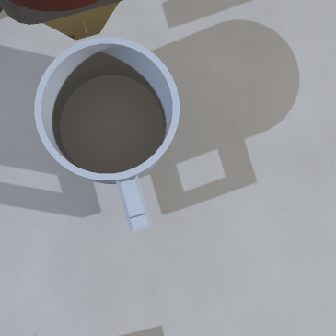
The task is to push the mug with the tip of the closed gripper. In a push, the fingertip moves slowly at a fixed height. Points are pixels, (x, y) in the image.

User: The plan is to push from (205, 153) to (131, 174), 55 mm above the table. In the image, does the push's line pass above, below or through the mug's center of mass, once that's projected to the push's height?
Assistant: Below it

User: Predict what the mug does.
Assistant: It slides, and turns clockwise by about 30° (seen from above).
